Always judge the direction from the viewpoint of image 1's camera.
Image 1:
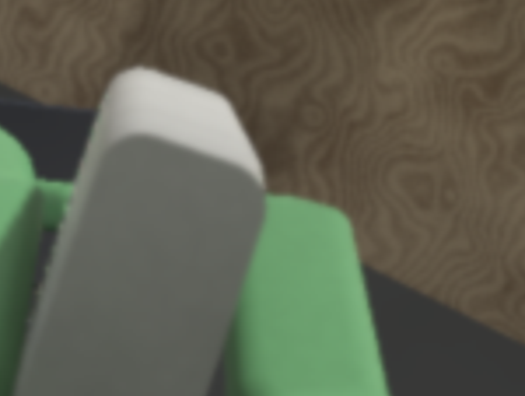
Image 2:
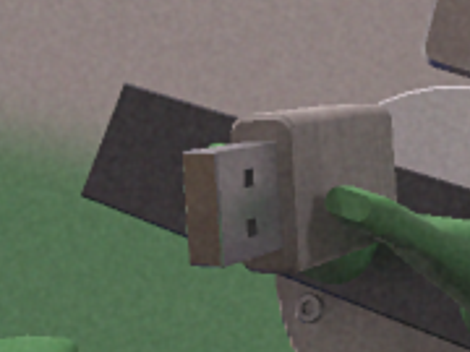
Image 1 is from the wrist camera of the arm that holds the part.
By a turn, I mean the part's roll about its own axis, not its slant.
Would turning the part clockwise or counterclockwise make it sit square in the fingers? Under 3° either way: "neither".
counterclockwise
